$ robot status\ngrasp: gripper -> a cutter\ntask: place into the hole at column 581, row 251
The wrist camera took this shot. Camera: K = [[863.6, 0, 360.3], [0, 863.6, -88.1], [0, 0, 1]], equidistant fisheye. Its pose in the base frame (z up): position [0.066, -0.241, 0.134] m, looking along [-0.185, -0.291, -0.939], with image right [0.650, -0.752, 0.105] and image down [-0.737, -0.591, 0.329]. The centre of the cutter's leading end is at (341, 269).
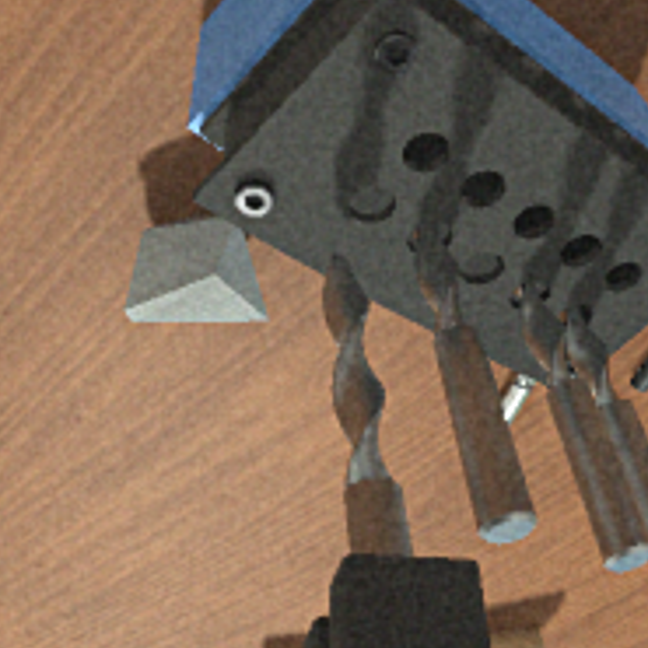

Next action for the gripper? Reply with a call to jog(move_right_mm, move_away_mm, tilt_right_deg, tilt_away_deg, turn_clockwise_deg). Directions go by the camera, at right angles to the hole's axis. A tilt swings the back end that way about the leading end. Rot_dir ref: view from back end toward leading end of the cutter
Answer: jog(30.5, 15.4, 0, 0, 0)

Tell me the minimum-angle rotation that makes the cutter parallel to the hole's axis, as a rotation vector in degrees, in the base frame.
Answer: [0, 0, 0]

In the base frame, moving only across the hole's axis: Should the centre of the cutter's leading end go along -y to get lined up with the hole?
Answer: Yes

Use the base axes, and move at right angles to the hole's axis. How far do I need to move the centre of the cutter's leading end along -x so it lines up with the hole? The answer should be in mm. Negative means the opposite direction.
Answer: -17.4

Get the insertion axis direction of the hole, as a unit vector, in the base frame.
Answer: [0.00, 0.00, -1.00]

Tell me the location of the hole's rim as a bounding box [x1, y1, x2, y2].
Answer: [560, 234, 601, 267]

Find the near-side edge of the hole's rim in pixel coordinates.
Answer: (578, 236)

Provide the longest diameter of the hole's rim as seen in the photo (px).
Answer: 44 px

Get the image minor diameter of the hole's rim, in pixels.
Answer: 29 px

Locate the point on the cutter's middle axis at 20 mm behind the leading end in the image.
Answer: (358, 391)

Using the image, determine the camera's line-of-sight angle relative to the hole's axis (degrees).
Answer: 47°

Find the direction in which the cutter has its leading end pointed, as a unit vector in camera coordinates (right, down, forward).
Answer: [-0.10, -0.33, 0.94]

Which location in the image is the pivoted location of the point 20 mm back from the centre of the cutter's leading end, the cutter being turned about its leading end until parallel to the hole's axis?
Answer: (358, 391)

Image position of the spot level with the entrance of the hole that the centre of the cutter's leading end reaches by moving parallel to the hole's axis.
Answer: (338, 242)

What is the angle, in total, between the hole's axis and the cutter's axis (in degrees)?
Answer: 0°
